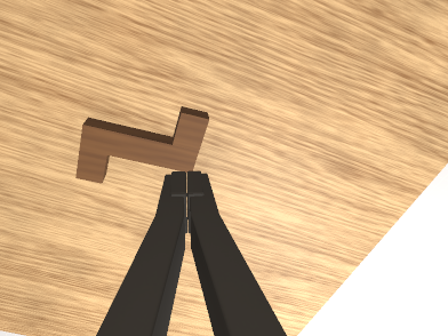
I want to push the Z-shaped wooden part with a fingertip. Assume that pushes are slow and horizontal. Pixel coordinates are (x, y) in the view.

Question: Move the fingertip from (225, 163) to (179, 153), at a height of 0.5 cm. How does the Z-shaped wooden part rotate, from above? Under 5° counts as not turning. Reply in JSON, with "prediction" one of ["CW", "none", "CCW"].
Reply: {"prediction": "none"}
